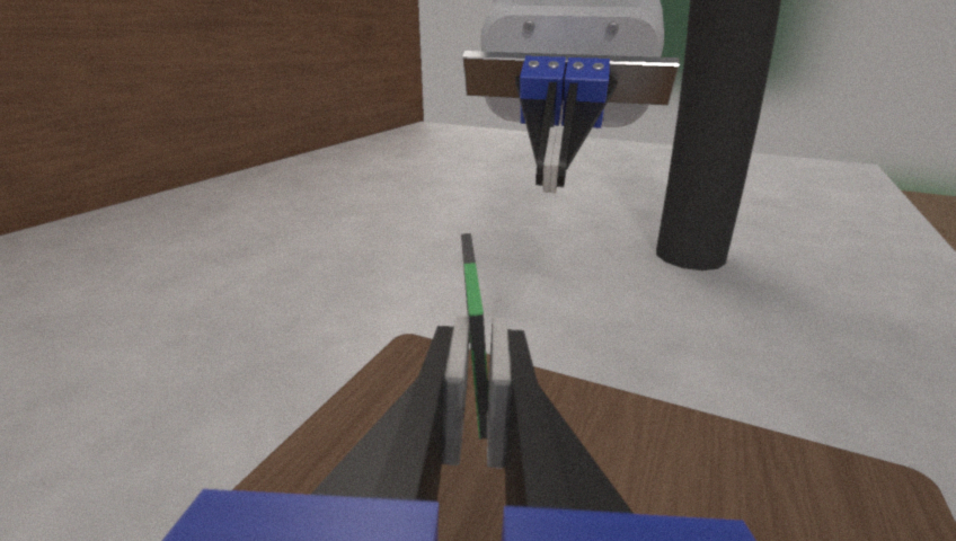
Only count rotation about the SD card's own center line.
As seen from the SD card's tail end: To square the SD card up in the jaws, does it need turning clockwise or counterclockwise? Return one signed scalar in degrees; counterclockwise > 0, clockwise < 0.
-6
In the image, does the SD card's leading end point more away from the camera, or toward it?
Away
